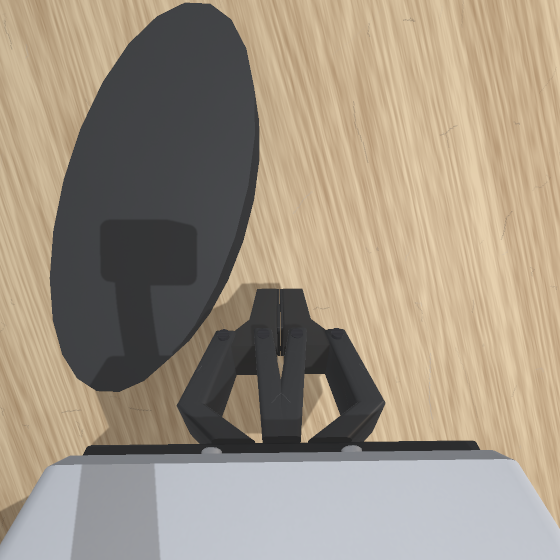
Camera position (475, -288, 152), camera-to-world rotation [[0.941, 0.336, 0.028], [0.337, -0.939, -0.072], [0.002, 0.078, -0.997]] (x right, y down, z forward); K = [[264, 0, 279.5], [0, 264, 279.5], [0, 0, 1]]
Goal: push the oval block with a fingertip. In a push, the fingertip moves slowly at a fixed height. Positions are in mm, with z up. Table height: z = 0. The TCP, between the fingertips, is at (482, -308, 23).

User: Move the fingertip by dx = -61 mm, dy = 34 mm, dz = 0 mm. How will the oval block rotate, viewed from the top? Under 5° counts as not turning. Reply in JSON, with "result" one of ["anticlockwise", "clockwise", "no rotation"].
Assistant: {"result": "anticlockwise"}

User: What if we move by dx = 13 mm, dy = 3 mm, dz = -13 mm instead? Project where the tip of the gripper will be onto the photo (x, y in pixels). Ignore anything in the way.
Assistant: (304, 302)

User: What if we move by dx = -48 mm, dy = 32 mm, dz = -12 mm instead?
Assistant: (214, 212)

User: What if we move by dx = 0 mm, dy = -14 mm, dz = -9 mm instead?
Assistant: (271, 324)
